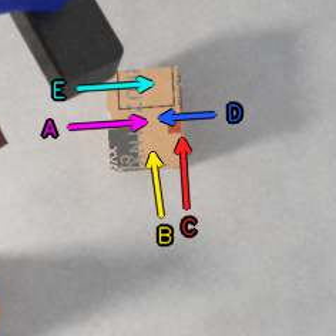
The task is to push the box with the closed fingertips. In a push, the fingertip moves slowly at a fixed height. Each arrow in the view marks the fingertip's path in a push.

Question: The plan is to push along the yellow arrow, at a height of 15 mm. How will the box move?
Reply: It slides along with almost no turn.
